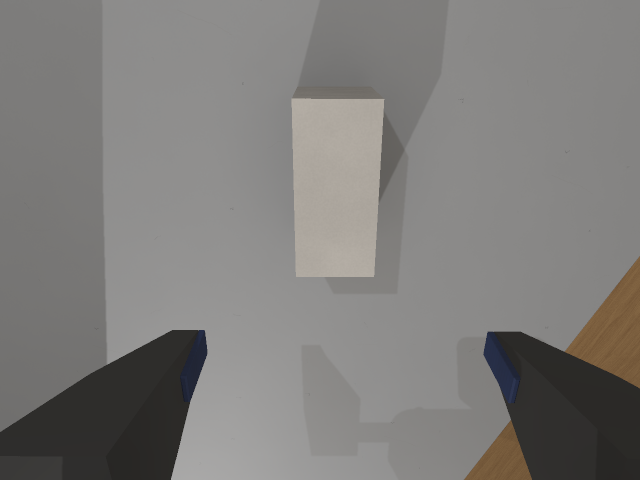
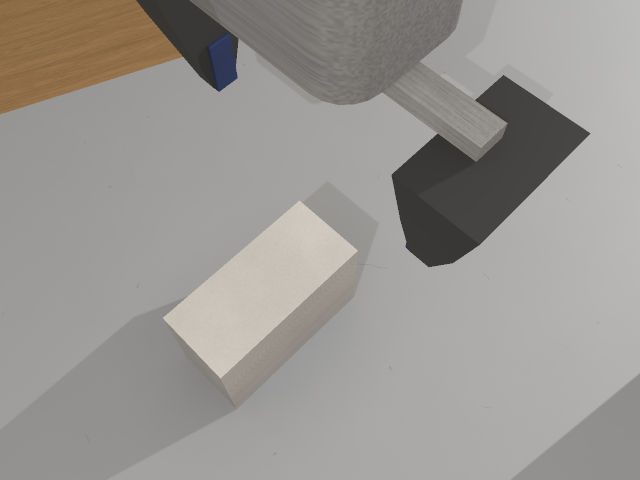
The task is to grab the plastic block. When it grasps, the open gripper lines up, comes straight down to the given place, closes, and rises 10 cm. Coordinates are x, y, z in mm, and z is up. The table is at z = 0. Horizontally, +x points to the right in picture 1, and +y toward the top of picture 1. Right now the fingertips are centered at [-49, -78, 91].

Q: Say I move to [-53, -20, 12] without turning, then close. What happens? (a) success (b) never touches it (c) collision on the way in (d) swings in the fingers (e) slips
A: a
